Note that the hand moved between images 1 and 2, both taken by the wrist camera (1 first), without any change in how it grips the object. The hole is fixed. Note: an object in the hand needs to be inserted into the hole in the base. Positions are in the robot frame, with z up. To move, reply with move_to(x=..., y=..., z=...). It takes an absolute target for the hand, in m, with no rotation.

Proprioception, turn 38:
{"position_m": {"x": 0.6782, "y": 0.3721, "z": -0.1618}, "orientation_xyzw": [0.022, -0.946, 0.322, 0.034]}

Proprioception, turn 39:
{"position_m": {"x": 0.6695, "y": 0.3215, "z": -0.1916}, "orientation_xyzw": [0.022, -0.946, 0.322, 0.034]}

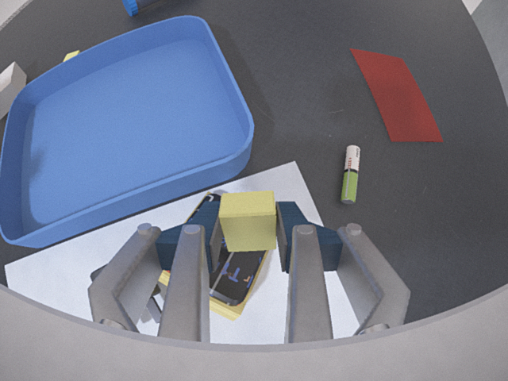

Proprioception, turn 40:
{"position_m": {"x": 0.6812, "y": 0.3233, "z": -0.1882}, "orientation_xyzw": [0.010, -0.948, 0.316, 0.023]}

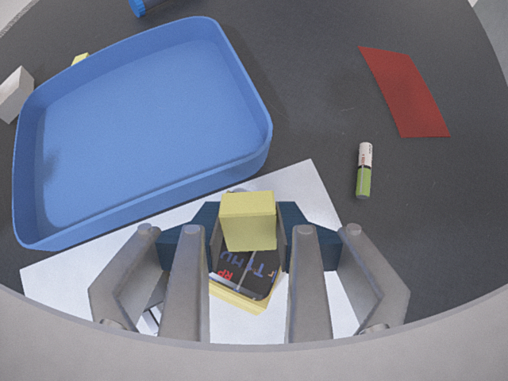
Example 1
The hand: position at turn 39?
{"x": 0.6695, "y": 0.3215, "z": -0.1916}
